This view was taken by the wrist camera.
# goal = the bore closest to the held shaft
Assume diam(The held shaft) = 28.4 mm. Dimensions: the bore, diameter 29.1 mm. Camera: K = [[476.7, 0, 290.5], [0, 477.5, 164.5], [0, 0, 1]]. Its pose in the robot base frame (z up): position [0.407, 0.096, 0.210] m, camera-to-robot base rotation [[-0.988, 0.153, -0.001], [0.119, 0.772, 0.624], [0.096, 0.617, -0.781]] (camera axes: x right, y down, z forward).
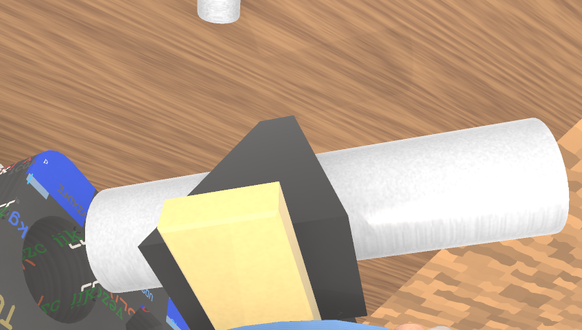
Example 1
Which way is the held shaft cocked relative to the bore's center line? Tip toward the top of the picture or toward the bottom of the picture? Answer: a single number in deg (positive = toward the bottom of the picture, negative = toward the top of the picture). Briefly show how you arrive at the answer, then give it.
Tip at x=114, y=240
50 mm back along its center line: x=292, y=213
If it were straight, that would be at x=284, y=180
The difference has a component of 33.7 px toward the bottom of the picture
At about 3.85 px/mm, that's 33.7 / 3.85 = 8.8 mm
Its rear end leans asin(8.8 / 50) = 10° that way, so its tip points toward the top of the picture
Answer: -10
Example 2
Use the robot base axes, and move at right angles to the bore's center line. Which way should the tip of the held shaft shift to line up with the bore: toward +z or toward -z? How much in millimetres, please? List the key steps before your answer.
Move toward the bottom of the picture ≈ 2.6 mm, along [-0.18, 0.74, 0.64]
Move further from the camera ≈ -6.2 mm, along [-0.15, 0.62, -0.77]
z: 2.6 × 0.64 + -6.2 × -0.77 = 6.4 mm
Answer: +z, 6.4 mm
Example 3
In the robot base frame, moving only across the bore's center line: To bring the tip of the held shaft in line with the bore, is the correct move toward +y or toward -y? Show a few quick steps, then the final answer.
Move toward the bottom of the picture ≈ 2.6 mm, along [-0.18, 0.74, 0.64]
Move further from the camera ≈ -6.2 mm, along [-0.15, 0.62, -0.77]
y: 2.6 × 0.74 + -6.2 × 0.62 = -1.9 mm
Answer: -y
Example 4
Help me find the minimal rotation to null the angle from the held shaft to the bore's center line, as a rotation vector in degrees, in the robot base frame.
[1, -5, 8]
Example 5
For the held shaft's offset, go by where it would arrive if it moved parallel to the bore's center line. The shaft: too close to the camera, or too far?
Too far
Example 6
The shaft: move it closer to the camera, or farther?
Closer
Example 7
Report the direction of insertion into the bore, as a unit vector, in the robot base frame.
[0.97, 0.24, 0.00]
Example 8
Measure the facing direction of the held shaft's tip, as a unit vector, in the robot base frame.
[0.99, 0.09, -0.10]
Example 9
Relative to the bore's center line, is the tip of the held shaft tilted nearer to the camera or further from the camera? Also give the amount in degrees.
nearer, 1°
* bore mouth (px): x=64, y=268
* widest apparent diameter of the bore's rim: 110 px
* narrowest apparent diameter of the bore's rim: 73 px
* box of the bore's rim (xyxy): [22, 216, 98, 323]
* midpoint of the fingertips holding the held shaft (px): x=294, y=180
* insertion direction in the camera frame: [-0.93, 0.33, 0.15]
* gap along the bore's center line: 12.6 mm
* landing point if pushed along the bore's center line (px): x=75, y=253
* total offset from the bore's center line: 6.7 mm
